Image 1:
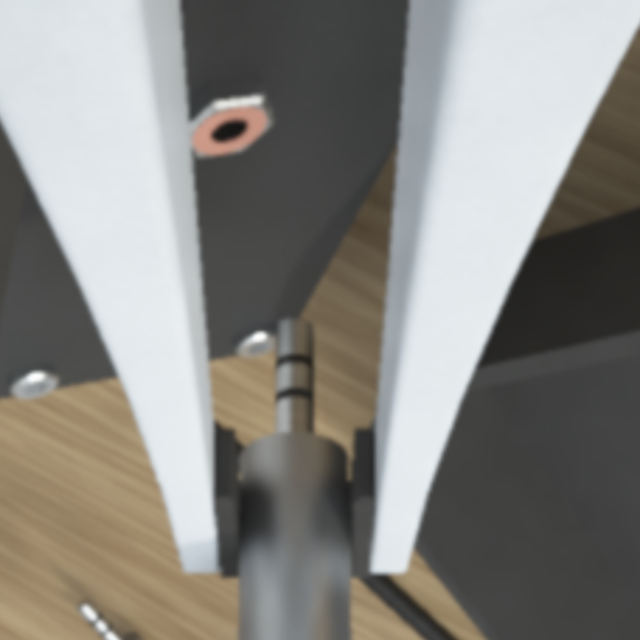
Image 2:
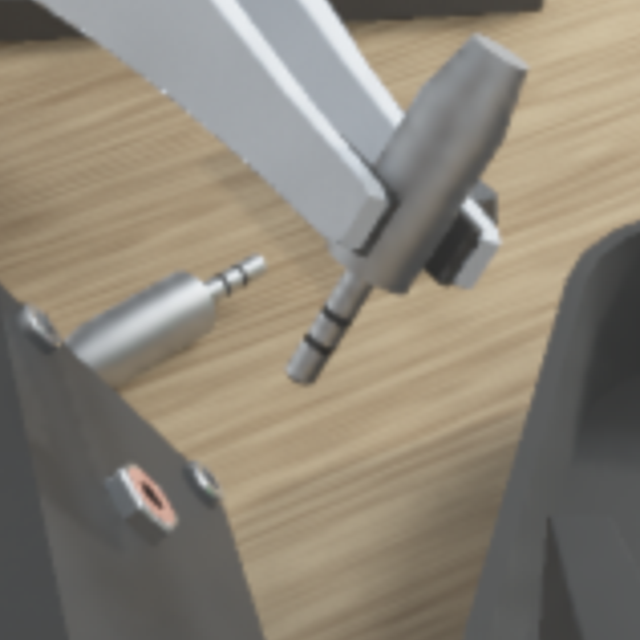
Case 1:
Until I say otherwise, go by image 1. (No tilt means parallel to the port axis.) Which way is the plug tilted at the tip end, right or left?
Right
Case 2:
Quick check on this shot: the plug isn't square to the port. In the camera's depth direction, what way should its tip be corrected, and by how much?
Toward the camera, 12°
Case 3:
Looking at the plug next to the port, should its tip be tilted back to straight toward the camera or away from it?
Its tip should be tilted back toward the camera.
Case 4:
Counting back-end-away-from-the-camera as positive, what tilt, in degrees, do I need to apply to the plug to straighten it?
12 degrees
